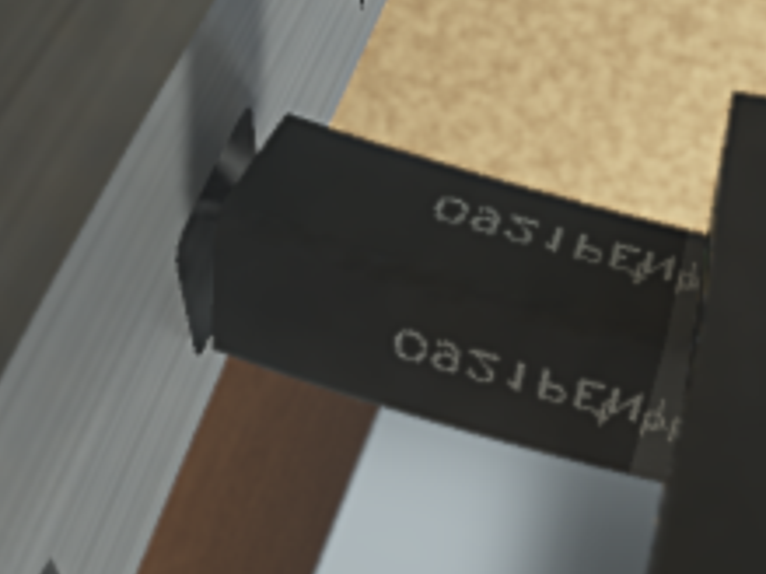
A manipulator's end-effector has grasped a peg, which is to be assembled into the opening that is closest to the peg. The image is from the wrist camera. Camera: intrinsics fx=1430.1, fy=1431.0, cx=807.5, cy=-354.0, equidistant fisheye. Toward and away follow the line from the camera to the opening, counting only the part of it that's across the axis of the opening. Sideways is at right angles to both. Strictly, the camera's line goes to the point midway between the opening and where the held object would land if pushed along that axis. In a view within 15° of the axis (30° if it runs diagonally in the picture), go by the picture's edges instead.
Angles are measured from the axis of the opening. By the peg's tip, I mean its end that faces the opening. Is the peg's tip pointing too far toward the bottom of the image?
No
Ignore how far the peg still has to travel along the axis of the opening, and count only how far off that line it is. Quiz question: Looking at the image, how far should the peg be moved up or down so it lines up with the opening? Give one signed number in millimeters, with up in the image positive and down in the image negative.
-0.7 mm
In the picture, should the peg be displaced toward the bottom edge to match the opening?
Yes
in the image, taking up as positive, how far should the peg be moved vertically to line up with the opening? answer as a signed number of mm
-0.7 mm
